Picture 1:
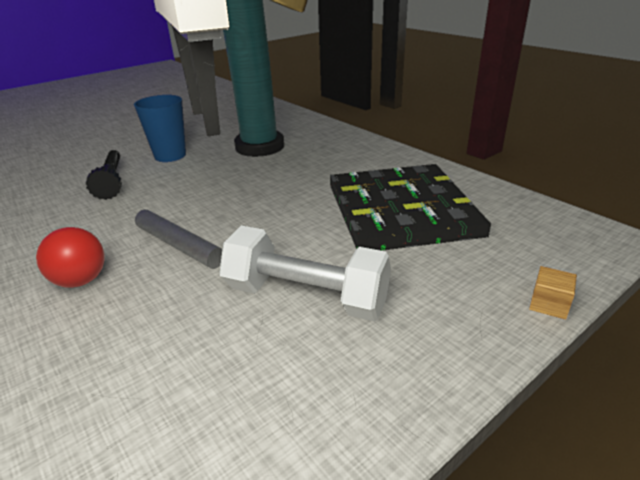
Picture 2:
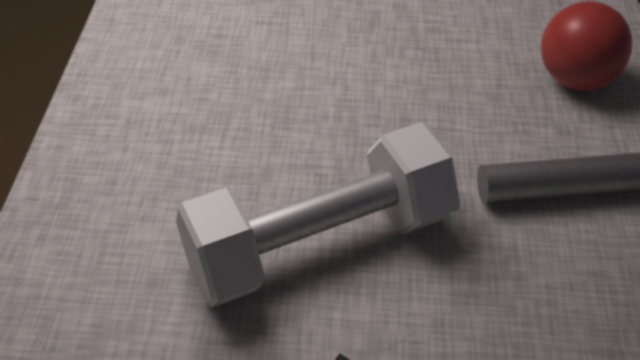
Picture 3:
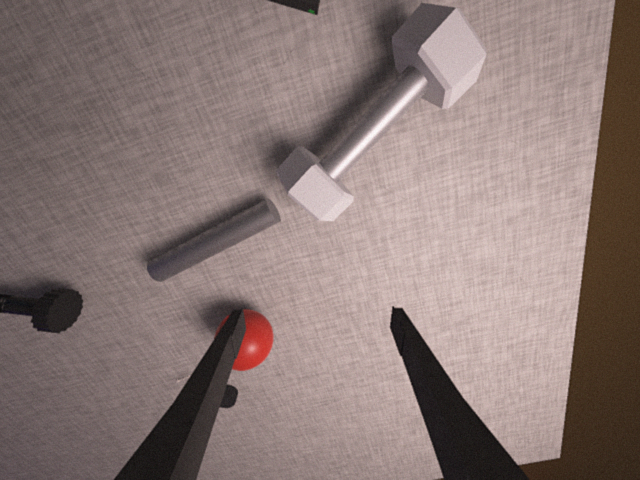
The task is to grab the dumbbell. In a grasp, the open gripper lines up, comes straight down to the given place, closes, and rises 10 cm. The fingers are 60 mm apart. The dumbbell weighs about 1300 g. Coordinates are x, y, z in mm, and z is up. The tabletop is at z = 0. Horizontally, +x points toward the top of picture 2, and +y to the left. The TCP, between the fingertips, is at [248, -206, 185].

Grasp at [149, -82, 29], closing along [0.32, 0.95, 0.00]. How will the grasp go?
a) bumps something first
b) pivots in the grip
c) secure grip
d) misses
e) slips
e
